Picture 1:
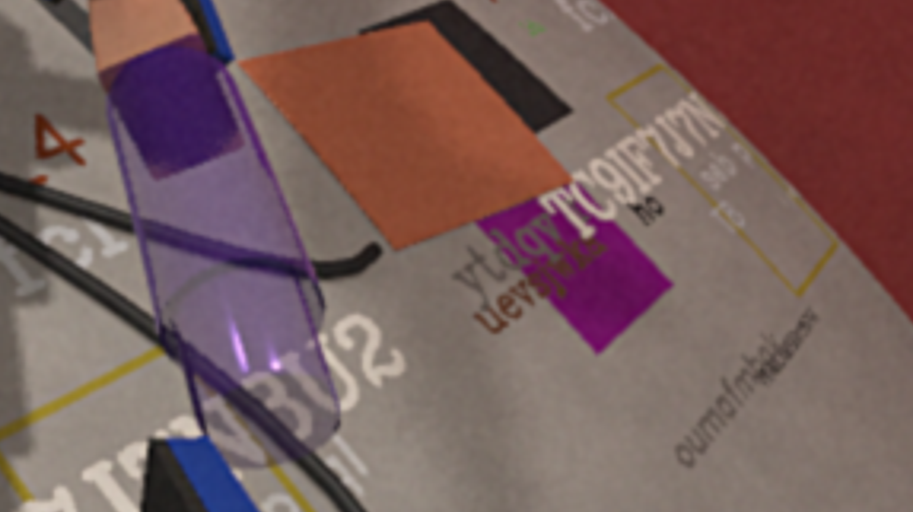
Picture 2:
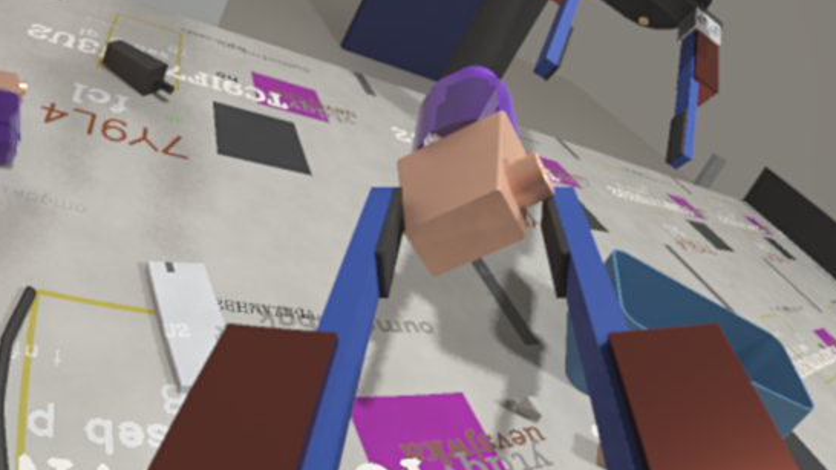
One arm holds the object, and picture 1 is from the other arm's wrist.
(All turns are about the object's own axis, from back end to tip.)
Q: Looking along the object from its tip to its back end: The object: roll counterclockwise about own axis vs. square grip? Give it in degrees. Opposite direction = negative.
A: -26.6

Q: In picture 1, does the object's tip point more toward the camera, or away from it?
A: Toward
